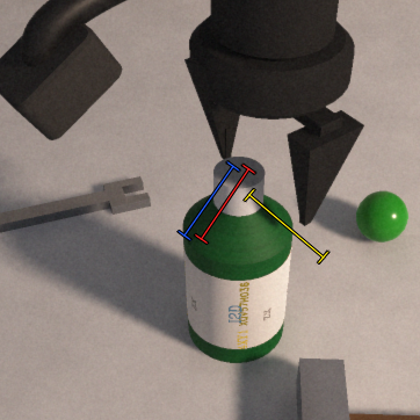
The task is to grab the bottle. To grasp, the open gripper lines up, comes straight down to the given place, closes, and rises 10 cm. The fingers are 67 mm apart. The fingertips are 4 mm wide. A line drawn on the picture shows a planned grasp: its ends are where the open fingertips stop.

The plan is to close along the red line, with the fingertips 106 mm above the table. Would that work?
Yes.
